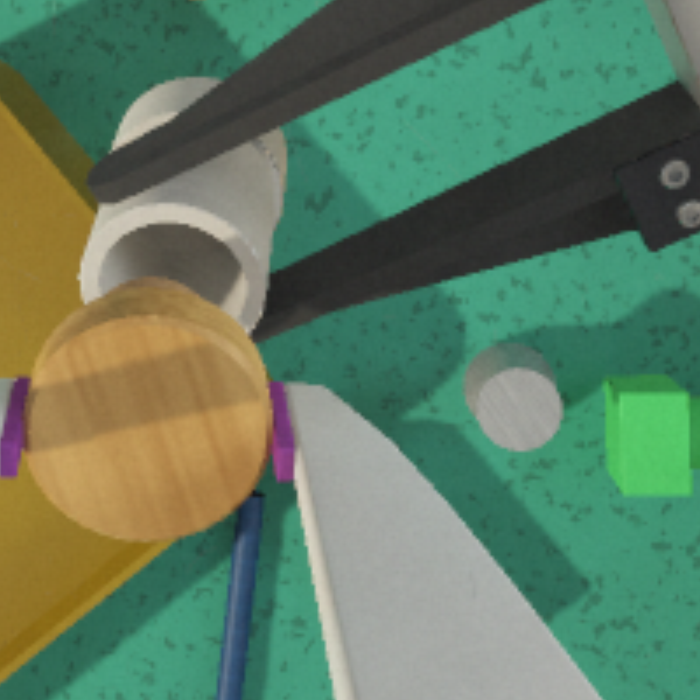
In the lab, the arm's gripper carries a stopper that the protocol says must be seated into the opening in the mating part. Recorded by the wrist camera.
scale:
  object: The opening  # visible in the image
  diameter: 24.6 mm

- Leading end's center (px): [151, 336]
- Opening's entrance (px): [172, 287]
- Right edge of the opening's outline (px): [244, 303]
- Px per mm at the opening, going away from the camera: 5.1
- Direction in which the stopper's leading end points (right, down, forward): [-0.04, -0.29, 0.96]
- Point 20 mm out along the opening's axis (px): [156, 358]
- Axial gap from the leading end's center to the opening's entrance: 13 mm
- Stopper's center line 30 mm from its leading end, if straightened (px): [121, 463]

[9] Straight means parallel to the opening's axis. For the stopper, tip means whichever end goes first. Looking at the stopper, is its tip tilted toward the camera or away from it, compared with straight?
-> away

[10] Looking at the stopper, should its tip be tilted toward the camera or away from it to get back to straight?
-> toward

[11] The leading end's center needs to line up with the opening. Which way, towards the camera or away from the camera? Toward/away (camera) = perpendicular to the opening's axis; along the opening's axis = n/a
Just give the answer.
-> Towards

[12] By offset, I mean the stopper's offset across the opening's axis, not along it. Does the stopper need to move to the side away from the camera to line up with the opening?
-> No
